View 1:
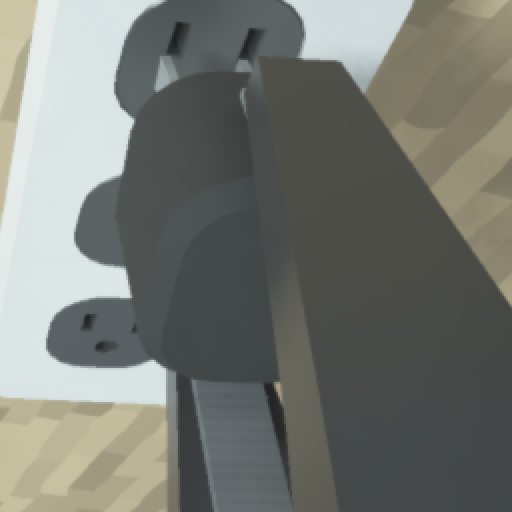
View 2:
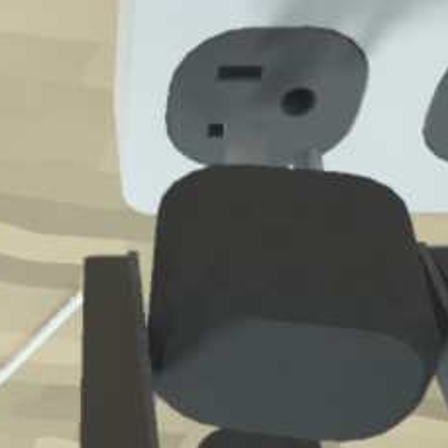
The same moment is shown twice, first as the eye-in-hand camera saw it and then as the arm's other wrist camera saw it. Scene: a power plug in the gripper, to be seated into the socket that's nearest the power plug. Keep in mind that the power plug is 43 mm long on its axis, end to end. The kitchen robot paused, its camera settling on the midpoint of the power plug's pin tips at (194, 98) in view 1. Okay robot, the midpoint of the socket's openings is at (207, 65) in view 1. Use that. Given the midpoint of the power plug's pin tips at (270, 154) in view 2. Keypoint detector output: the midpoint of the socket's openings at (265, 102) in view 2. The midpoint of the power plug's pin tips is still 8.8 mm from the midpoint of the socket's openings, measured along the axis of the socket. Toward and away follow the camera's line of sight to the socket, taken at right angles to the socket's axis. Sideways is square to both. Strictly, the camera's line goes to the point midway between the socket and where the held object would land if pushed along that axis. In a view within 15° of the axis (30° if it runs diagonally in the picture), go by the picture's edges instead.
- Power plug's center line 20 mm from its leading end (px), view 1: (224, 177)
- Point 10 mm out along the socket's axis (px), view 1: (218, 105)
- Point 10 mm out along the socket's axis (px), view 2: (277, 141)
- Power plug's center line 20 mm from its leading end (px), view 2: (276, 244)
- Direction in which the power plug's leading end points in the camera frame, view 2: [0.15, -0.64, 0.75]
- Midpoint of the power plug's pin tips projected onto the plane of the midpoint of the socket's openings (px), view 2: (260, 120)
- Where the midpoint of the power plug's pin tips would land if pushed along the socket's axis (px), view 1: (185, 63)

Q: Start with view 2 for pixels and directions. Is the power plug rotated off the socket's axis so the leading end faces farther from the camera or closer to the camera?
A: Farther

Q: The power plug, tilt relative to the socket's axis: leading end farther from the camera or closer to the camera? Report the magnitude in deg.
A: 4 degrees farther

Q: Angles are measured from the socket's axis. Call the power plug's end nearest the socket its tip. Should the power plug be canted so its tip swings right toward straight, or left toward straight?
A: Left

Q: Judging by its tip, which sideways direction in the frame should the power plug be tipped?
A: Left

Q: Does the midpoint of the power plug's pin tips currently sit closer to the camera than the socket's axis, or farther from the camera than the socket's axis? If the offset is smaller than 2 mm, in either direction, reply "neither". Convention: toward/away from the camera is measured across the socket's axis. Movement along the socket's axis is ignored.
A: Farther

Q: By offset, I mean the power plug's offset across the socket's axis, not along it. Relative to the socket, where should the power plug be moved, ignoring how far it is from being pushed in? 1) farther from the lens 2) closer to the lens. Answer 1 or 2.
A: 2

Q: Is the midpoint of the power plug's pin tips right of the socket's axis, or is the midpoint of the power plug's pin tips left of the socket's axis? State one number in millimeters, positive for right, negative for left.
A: -2

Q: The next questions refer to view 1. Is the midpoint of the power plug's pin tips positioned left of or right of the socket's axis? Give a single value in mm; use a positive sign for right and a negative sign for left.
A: -4

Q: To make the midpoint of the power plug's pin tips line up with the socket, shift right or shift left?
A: Right
